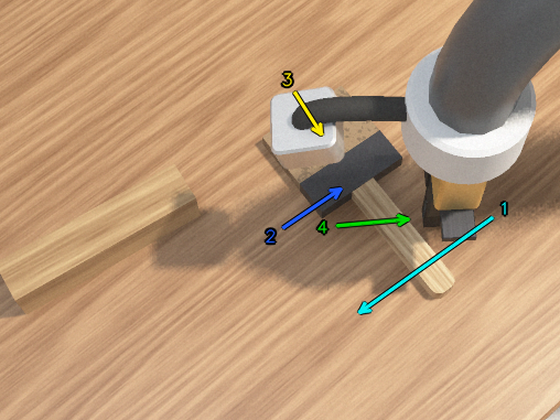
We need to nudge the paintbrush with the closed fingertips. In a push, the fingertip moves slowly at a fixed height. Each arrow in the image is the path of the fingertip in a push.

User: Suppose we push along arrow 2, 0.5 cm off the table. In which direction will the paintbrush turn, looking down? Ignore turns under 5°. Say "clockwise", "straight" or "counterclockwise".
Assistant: straight
